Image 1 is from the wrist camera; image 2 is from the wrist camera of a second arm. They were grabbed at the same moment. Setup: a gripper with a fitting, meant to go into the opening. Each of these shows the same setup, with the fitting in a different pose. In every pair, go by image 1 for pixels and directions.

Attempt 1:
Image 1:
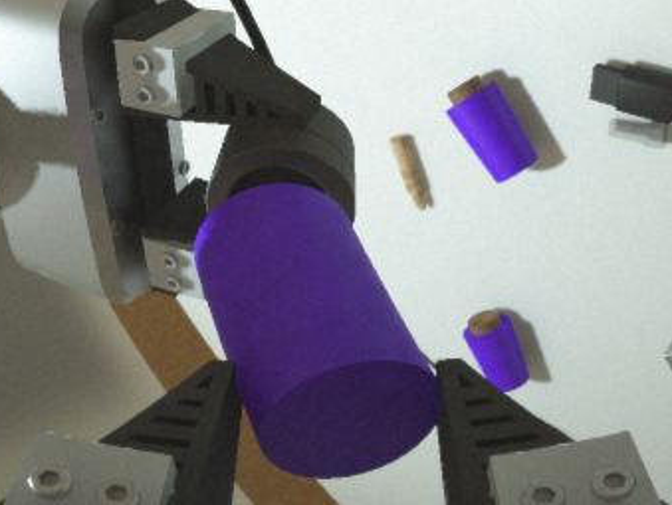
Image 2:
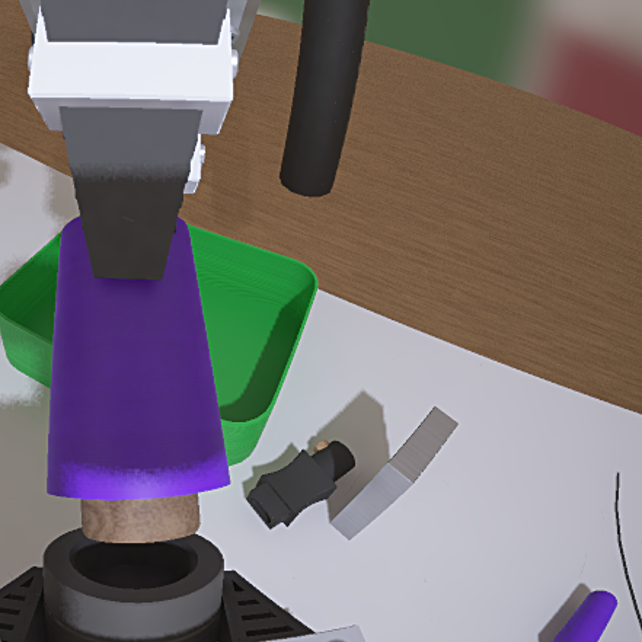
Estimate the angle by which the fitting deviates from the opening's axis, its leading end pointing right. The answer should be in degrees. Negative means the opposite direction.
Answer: -16

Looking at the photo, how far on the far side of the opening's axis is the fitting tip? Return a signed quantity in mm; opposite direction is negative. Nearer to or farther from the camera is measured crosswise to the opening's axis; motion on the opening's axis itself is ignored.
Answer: +2

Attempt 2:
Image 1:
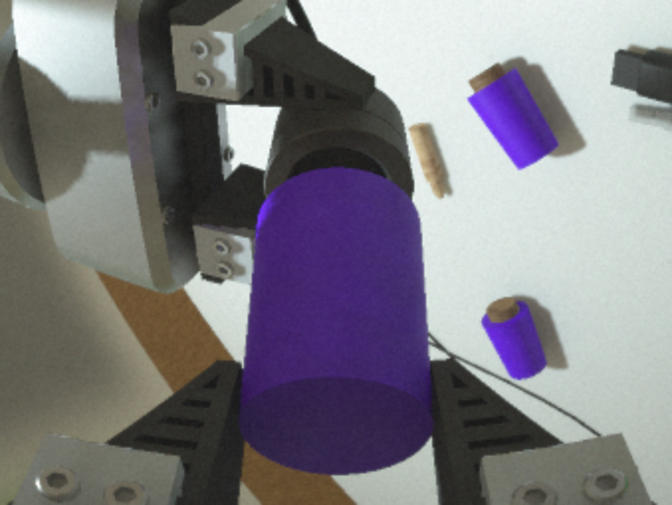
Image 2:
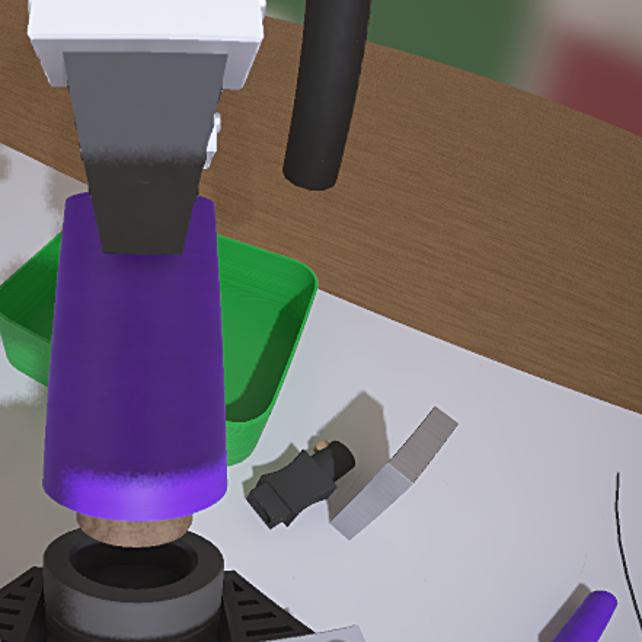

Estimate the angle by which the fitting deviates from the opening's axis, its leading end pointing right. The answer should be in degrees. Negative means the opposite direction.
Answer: 0

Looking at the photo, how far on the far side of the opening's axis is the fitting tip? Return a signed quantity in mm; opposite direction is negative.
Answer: 0

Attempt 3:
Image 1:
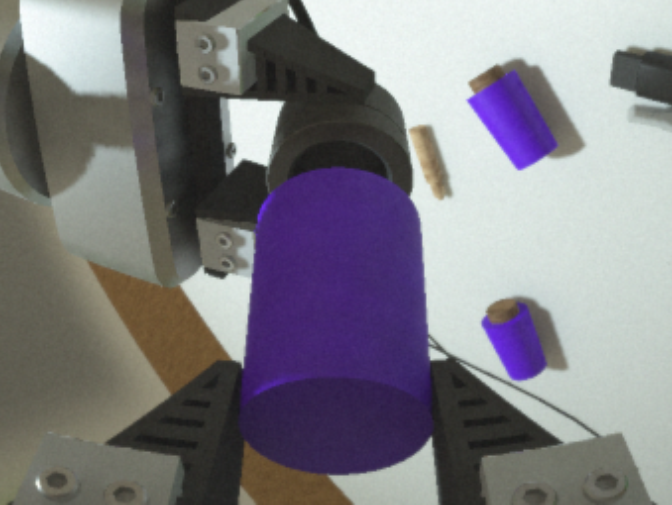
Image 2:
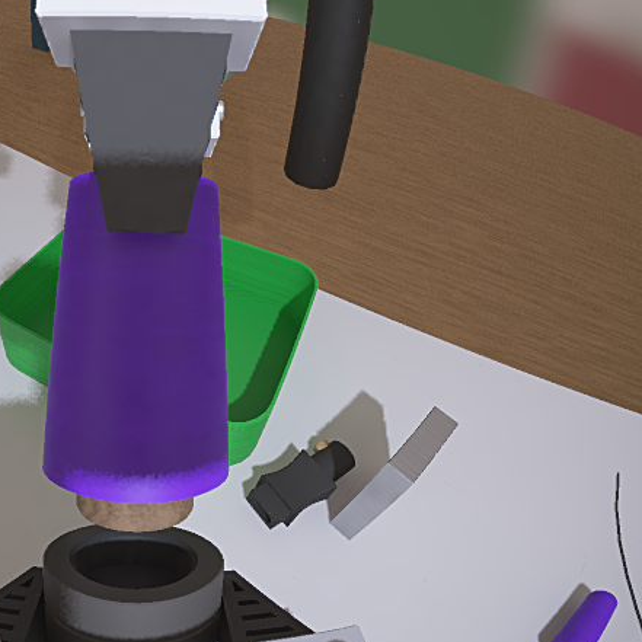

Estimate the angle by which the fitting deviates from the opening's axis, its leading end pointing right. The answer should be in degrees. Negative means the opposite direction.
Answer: 0

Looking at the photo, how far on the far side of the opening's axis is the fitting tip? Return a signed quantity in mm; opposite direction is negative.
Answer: 0

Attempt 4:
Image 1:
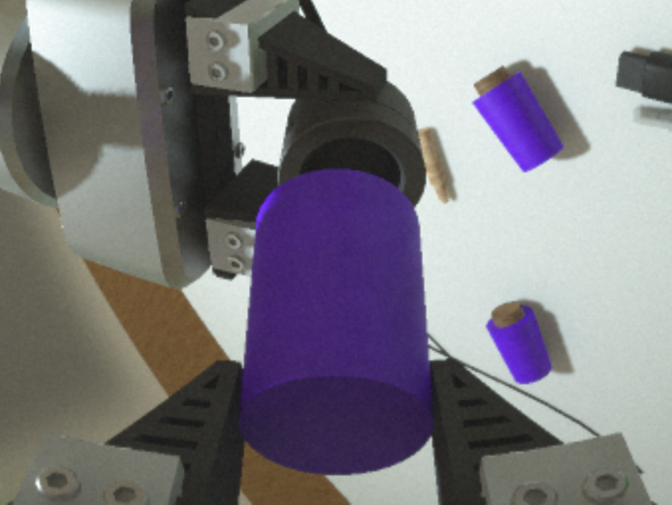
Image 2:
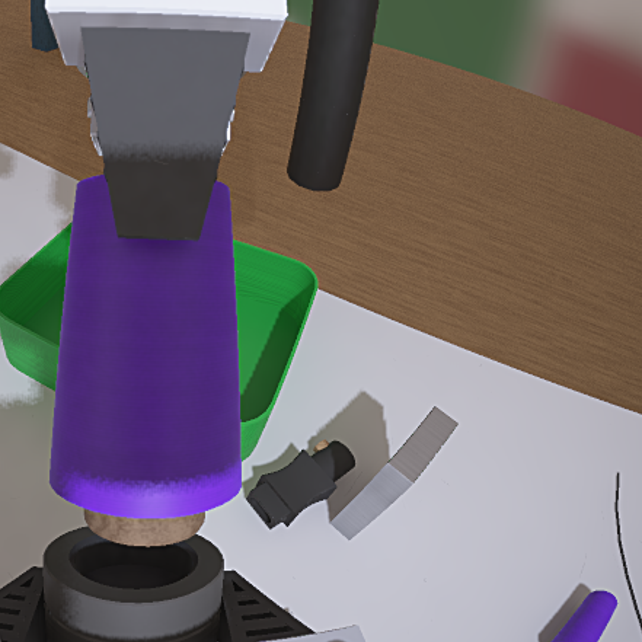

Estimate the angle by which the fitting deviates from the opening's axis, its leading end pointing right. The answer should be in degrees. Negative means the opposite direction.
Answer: 0

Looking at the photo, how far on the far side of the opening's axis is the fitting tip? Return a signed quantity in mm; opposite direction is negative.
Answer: +2

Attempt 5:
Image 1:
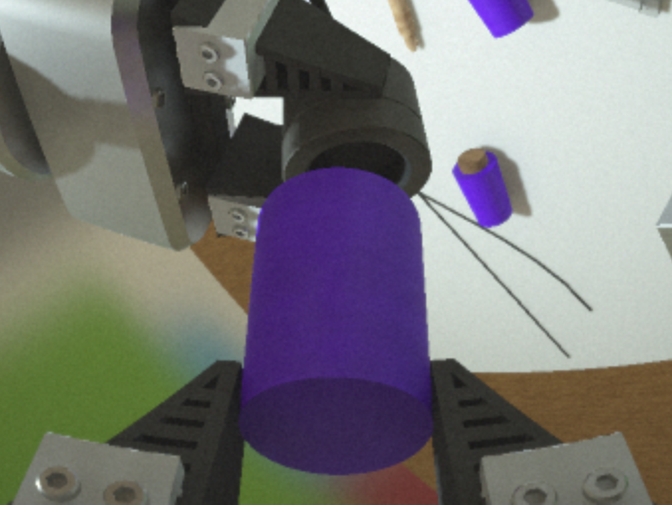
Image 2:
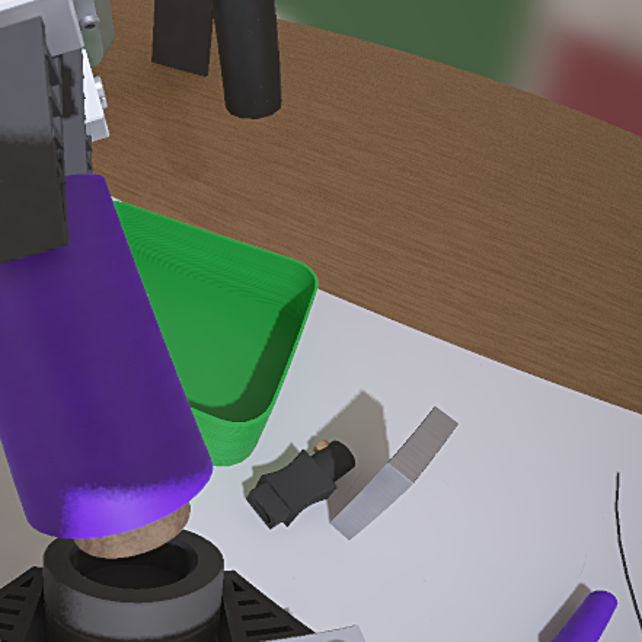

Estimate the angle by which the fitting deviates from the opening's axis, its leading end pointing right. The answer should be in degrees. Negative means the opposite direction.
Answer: +3
